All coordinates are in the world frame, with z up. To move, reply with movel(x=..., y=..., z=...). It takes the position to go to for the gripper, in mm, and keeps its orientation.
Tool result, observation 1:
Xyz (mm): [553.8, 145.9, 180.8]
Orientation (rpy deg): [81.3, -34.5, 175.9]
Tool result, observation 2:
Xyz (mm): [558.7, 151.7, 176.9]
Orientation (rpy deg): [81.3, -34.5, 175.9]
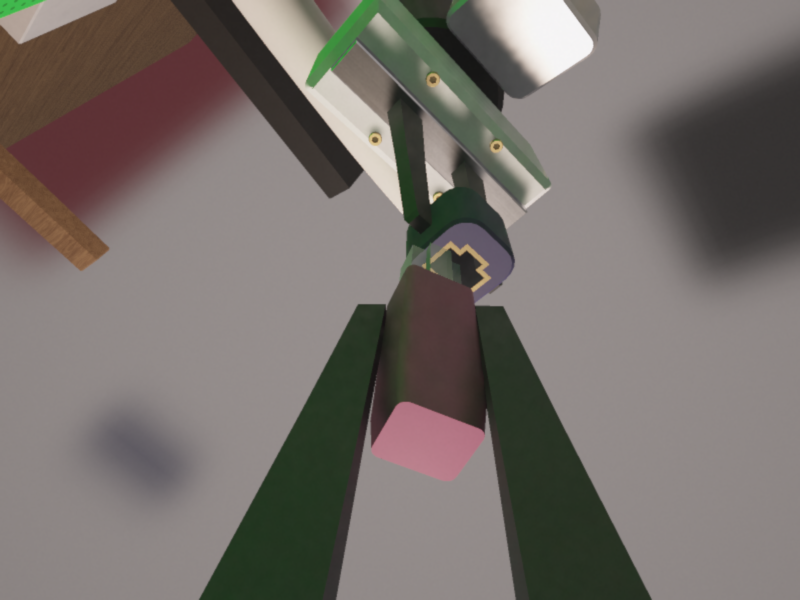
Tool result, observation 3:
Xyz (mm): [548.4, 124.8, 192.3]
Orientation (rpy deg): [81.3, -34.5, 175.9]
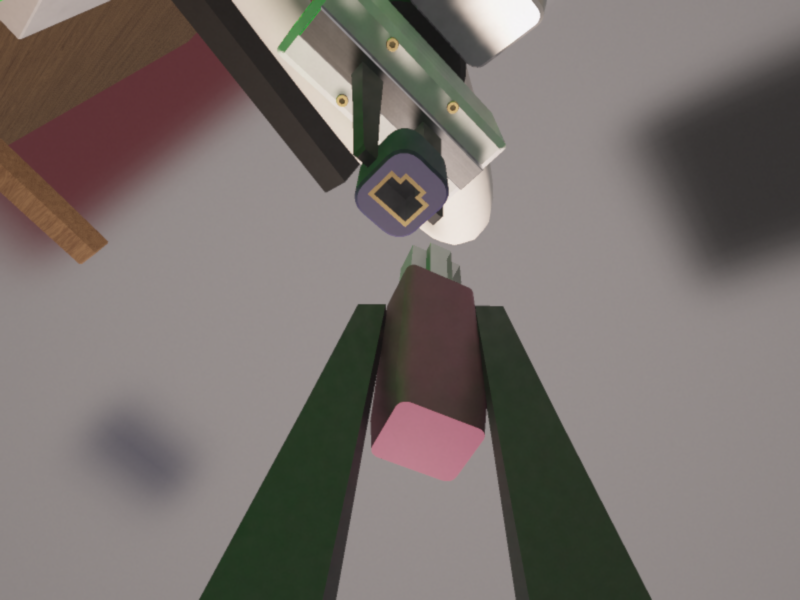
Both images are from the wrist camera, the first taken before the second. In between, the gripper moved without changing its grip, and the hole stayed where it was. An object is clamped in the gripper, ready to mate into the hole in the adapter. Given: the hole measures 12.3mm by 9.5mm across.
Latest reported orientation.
[81.3, -34.5, 175.9]
